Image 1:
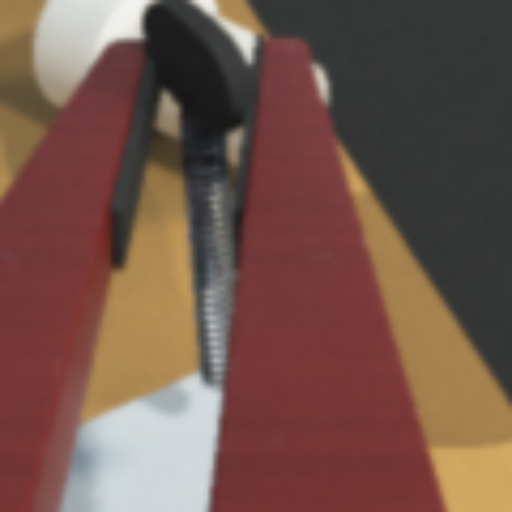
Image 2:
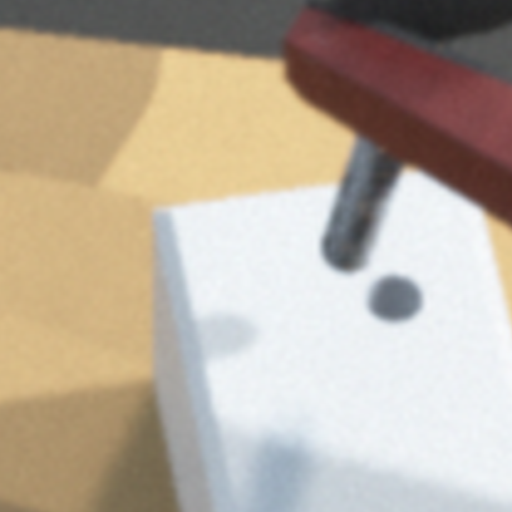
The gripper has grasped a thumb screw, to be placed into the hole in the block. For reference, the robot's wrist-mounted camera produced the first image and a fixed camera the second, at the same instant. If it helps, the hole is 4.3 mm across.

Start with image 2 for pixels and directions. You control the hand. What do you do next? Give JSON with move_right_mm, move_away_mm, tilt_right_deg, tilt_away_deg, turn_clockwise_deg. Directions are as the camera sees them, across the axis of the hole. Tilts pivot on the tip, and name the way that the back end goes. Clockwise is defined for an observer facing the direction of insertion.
{"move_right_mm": 3.6, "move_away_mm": 1.6, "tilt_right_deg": -8, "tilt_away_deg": 5, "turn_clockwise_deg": 0}
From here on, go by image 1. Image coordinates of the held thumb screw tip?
[221, 375]
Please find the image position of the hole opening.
[253, 466]
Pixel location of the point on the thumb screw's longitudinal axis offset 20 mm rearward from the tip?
[208, 200]
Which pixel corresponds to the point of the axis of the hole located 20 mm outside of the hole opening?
[250, 269]
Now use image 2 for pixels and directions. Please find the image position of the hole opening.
[394, 298]
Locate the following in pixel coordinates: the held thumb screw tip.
[345, 252]
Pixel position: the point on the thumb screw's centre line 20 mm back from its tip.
[397, 101]
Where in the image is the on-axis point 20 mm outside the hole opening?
[405, 127]
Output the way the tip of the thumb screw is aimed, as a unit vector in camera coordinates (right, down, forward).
[-0.16, 0.43, 0.89]
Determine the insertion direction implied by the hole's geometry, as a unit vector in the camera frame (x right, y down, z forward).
[-0.02, 0.53, 0.85]
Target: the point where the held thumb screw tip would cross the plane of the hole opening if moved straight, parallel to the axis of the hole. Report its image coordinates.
[342, 314]
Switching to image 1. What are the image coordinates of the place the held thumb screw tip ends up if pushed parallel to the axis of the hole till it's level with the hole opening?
[223, 446]
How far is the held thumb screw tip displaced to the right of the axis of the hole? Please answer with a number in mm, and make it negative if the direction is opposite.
-3
